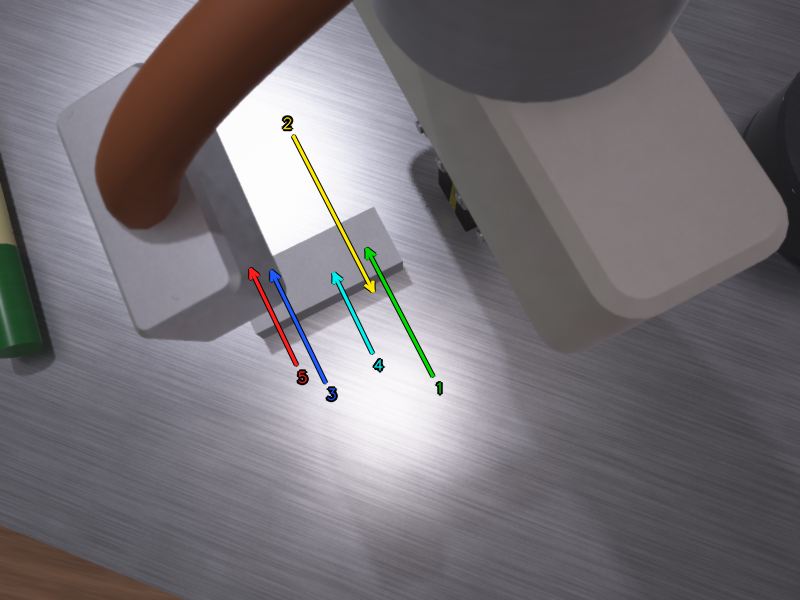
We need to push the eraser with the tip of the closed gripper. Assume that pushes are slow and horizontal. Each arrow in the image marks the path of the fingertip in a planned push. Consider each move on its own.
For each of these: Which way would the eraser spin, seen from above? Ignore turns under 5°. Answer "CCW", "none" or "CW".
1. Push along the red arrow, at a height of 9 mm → CW
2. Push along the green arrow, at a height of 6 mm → CCW
